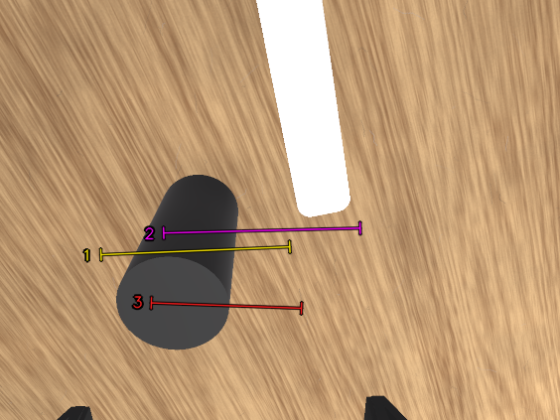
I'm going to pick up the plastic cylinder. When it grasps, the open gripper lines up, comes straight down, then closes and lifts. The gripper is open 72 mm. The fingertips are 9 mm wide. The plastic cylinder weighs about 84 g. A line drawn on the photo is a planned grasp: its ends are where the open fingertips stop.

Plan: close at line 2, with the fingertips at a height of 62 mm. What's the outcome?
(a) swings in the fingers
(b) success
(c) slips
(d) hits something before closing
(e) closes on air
d
